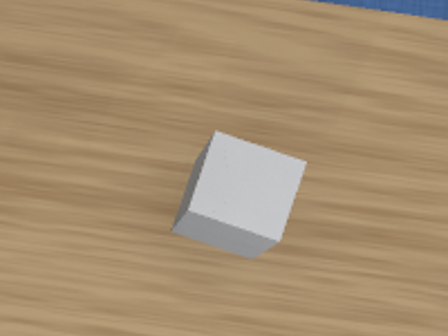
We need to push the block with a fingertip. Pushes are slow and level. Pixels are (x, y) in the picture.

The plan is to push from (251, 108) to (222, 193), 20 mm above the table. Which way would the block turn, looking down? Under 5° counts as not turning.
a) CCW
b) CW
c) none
a
